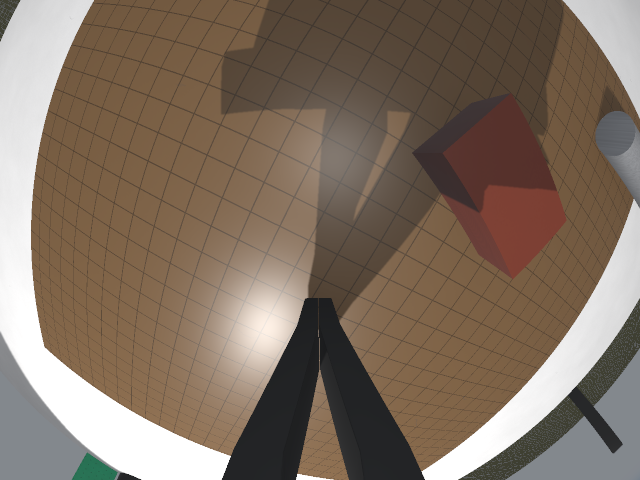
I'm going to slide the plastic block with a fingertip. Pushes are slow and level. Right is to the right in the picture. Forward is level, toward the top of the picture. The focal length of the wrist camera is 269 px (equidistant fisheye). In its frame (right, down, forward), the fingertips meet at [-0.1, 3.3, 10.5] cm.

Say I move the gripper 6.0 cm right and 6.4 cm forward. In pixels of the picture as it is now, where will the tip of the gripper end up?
[478, 163]

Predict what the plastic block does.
It slides, and turns clockwise by about 40° (seen from above).
